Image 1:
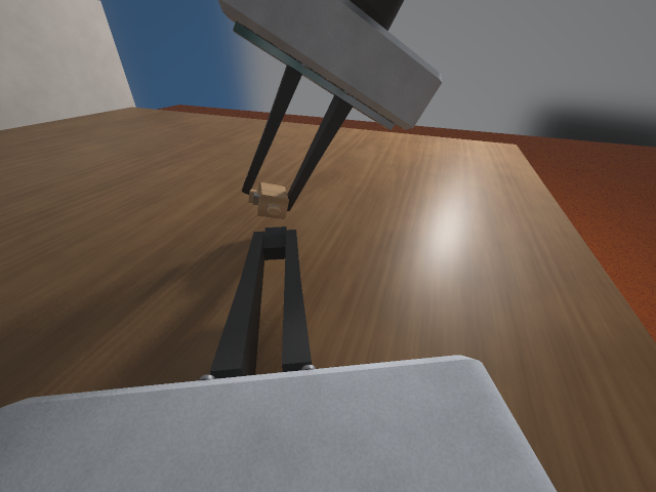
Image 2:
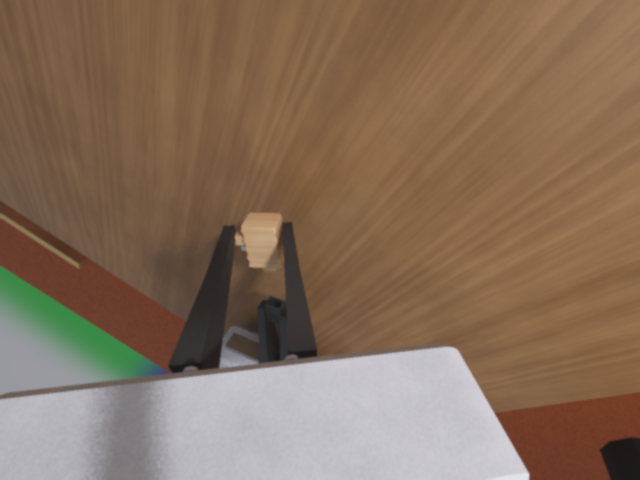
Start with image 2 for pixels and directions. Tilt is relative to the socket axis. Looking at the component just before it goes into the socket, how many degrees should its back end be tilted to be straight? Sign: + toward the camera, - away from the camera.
+9°
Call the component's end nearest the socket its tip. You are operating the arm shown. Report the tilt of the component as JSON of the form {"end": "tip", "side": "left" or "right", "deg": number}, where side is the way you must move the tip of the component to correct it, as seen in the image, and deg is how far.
{"end": "tip", "side": "left", "deg": 3}
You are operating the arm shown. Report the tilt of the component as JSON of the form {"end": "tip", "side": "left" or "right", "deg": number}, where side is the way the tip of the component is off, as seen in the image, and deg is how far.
{"end": "tip", "side": "right", "deg": 3}
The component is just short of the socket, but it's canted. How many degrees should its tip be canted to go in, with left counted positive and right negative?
+3°
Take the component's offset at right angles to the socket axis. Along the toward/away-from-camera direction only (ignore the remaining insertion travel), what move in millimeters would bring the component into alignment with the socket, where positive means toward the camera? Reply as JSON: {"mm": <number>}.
{"mm": 5.4}
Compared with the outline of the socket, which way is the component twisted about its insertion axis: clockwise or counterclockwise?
It's twisted counterclockwise.
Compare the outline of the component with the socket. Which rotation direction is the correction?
Clockwise
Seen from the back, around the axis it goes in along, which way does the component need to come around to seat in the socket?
Clockwise
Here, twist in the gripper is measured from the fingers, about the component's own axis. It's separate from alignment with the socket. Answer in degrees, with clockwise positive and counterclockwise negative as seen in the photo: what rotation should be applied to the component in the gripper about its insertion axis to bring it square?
-14°
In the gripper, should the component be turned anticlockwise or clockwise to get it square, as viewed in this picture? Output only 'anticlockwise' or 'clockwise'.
anticlockwise
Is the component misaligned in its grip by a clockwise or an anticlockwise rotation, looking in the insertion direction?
Clockwise
